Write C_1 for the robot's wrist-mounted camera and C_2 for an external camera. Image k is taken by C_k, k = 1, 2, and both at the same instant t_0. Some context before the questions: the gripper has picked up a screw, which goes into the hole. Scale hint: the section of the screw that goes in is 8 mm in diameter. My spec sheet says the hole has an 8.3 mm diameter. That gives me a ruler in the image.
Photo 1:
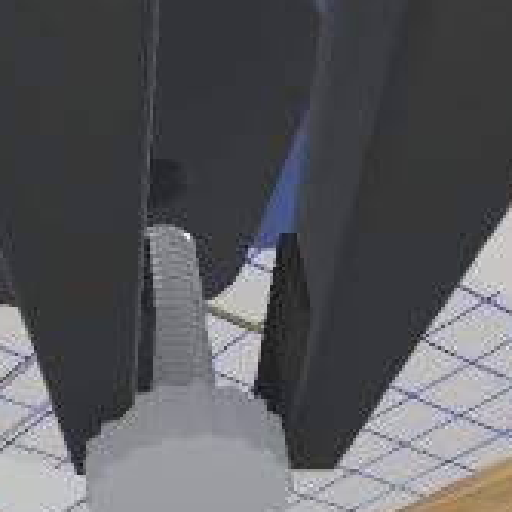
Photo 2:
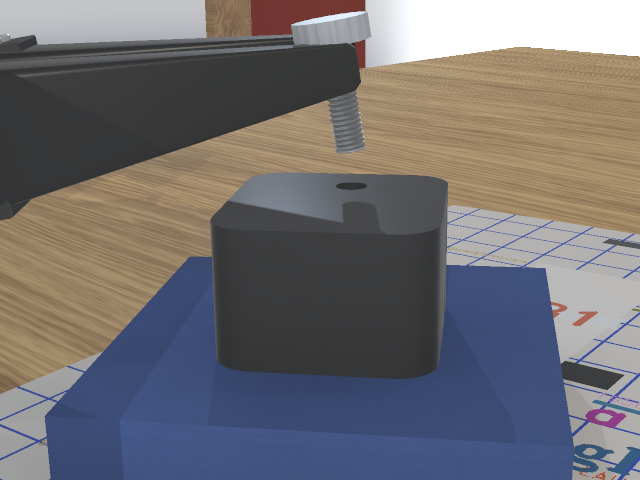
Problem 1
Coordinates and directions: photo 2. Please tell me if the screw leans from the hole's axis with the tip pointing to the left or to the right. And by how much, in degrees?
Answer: right, 8.9°
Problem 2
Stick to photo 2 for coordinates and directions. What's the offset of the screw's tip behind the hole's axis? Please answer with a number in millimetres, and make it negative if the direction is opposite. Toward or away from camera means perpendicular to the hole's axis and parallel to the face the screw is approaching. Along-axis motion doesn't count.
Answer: -0.1
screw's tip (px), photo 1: (159, 250)
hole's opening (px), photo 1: (154, 184)
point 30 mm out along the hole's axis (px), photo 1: (174, 412)
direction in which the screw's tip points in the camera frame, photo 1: [-0.04, -0.81, 0.59]
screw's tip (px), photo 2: (350, 149)
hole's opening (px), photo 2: (351, 186)
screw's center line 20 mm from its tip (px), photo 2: (337, 72)
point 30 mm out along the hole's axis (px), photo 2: (350, 68)
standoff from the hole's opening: 9.4 mm
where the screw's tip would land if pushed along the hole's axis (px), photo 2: (351, 186)
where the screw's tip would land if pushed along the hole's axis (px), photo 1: (153, 183)
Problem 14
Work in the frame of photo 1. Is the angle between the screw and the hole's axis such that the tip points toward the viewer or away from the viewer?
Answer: away
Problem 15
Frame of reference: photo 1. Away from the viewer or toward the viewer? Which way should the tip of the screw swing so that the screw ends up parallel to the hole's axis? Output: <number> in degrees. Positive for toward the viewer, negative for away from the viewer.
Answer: 8.8
